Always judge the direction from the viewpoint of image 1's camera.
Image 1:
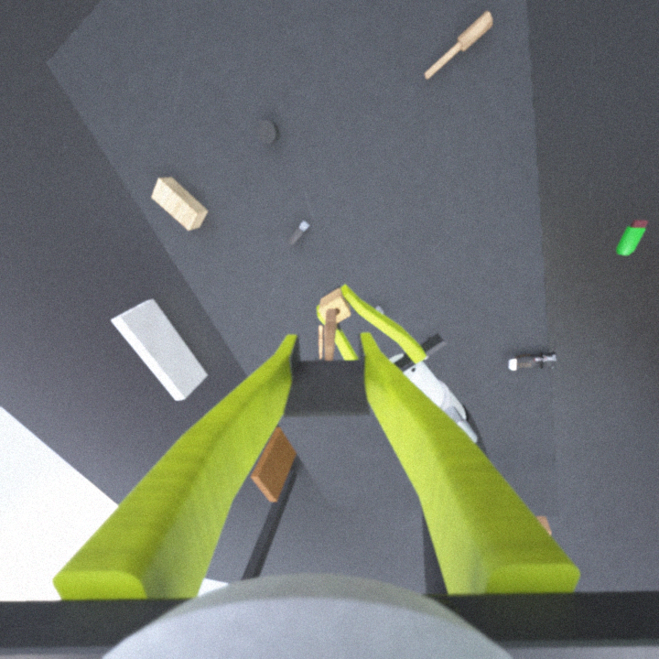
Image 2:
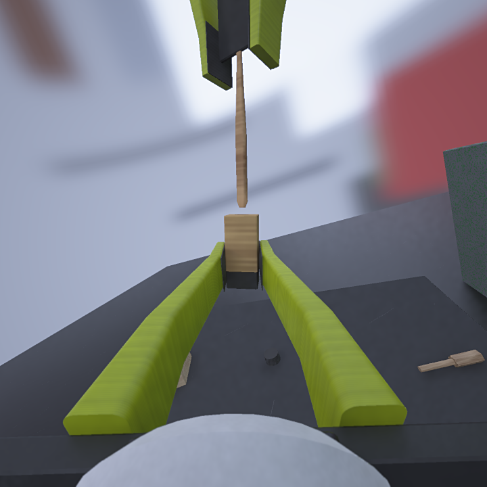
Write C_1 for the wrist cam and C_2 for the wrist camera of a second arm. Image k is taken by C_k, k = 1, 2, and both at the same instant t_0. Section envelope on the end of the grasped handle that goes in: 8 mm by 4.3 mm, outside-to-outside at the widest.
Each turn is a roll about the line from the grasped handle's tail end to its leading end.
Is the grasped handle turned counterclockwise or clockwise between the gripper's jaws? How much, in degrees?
0 deg
